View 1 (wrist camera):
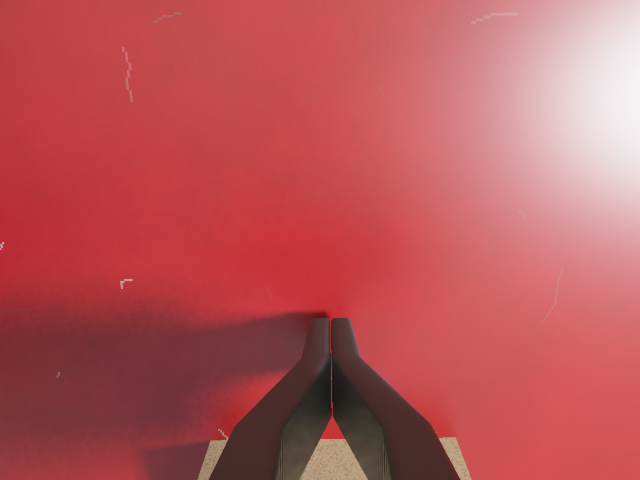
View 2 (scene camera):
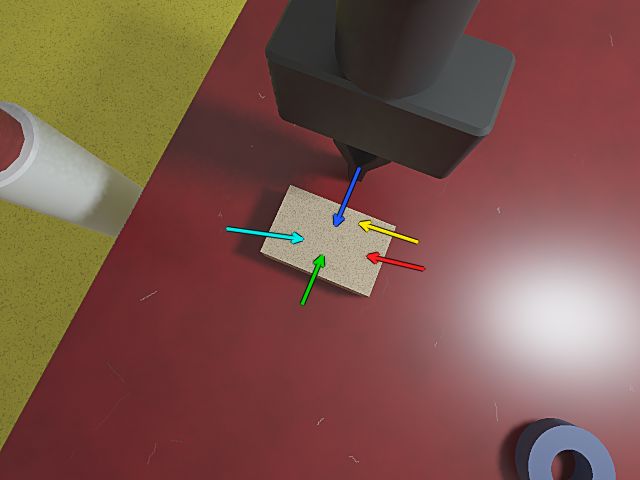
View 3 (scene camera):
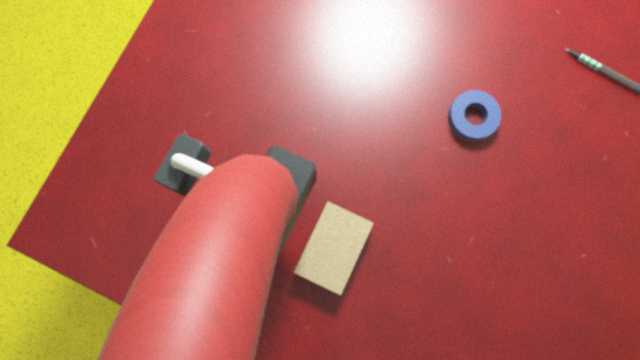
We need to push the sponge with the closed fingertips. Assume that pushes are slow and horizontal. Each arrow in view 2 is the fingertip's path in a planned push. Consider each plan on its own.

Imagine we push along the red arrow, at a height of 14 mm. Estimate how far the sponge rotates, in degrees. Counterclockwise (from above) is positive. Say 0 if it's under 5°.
0

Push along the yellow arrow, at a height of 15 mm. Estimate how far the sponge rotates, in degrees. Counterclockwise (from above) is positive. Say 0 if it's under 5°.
12
